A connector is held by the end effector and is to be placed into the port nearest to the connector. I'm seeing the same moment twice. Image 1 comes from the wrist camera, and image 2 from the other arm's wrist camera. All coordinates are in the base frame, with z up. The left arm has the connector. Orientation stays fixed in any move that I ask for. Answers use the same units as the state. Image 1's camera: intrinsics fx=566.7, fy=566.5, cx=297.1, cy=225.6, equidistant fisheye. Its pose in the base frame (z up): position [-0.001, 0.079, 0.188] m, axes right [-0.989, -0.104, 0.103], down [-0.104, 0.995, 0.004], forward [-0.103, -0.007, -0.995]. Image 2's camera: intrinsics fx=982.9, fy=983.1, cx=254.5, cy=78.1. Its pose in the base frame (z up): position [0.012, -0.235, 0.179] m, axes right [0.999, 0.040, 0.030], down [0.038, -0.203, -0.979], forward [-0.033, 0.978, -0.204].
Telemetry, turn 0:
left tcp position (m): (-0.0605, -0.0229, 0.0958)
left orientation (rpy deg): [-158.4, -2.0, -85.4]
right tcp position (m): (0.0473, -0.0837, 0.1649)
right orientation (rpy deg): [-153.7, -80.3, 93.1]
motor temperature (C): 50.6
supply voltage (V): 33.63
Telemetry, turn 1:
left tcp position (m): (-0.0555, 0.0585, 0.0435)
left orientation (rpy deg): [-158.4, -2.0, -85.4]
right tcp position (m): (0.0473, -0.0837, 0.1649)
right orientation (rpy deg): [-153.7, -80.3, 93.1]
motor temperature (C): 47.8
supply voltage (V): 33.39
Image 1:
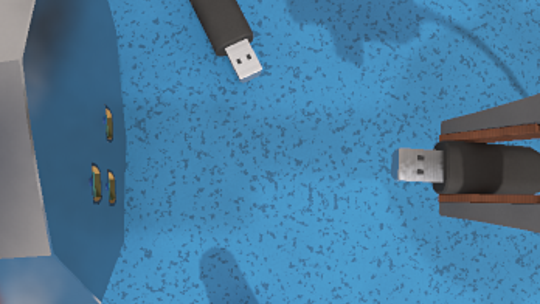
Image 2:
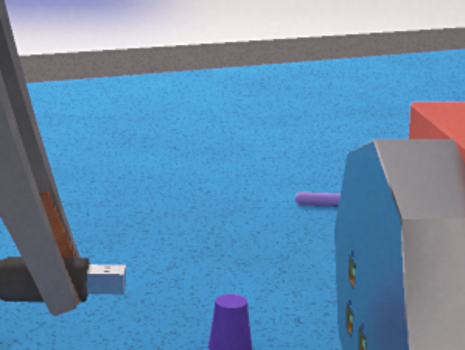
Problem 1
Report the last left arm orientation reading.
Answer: [-158.4, -2.0, -85.4]
